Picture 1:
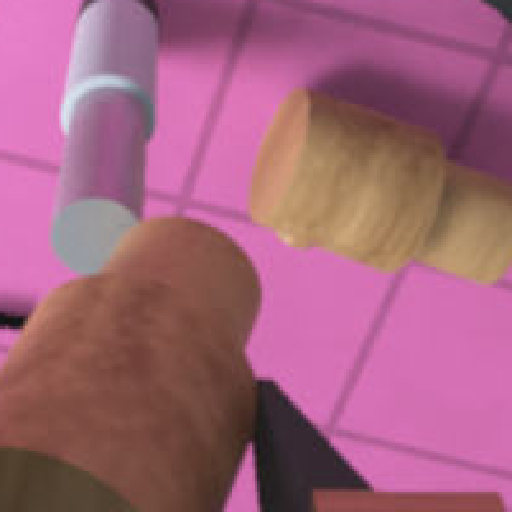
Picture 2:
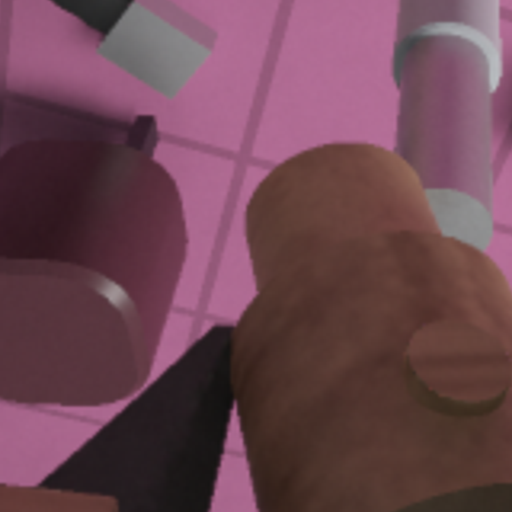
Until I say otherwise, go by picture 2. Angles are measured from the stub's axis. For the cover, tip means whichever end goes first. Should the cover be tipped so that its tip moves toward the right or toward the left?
Its tip should move toward the right.
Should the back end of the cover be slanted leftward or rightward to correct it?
It should be slanted leftward.
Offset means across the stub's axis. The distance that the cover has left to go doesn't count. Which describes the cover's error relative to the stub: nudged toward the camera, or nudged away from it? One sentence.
It's nudged toward the camera.
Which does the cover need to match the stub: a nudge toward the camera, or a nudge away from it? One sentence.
It needs a nudge away from the camera.
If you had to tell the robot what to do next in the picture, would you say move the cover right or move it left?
I'd say move it right.
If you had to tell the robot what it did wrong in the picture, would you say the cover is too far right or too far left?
I'd say it's too far left.
